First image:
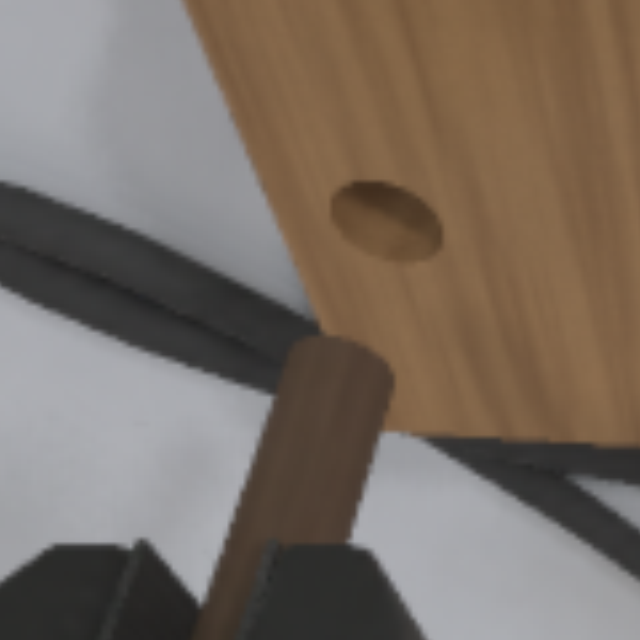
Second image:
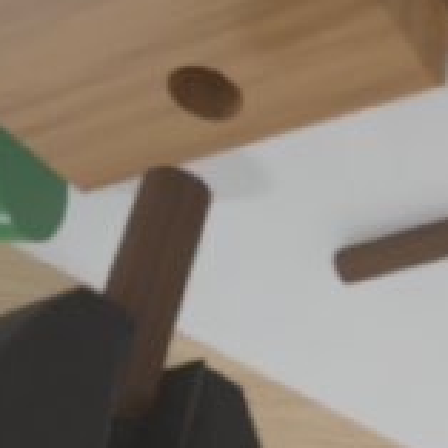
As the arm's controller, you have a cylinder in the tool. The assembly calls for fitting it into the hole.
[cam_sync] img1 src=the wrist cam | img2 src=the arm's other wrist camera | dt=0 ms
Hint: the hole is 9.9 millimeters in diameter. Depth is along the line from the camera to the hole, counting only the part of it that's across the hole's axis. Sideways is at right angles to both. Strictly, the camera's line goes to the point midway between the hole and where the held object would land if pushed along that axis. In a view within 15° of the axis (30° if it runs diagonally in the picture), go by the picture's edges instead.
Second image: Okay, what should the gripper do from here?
It's lined up and straight, so push it straight in.
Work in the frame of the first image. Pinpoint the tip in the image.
(342, 370)
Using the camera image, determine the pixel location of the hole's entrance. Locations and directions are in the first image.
(387, 223)
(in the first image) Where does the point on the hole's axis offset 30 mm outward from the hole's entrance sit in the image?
(305, 480)
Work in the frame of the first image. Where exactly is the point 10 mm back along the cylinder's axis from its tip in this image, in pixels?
(313, 461)
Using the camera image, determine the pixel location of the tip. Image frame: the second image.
(177, 189)
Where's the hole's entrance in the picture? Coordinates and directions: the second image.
(205, 94)
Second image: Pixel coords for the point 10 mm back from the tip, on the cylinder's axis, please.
(158, 250)
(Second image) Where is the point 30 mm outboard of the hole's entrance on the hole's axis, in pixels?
(150, 266)
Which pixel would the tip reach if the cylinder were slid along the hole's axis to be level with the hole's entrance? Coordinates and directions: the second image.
(207, 93)
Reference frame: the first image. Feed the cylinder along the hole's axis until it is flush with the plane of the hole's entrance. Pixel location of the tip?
(388, 226)
